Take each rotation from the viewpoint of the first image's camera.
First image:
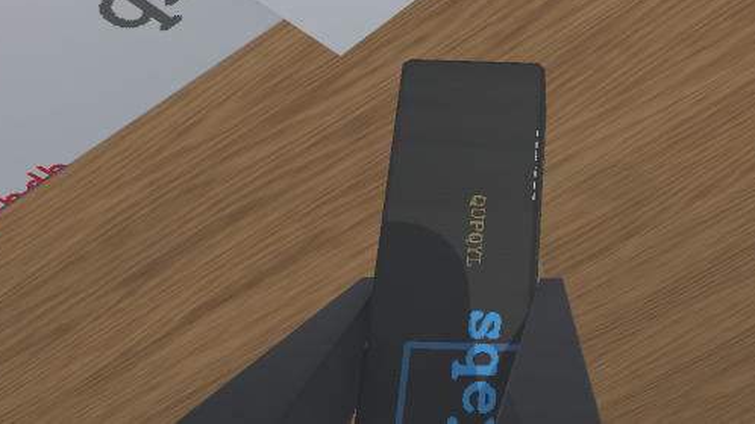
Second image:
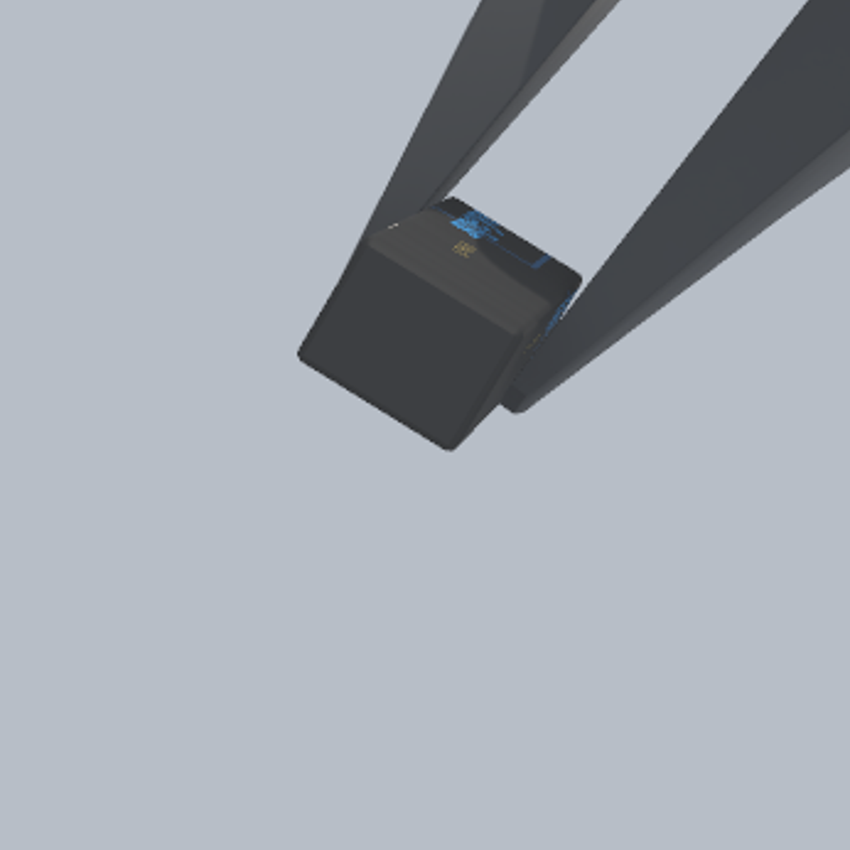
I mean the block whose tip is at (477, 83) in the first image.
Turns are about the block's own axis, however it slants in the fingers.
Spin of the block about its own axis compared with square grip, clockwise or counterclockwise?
clockwise
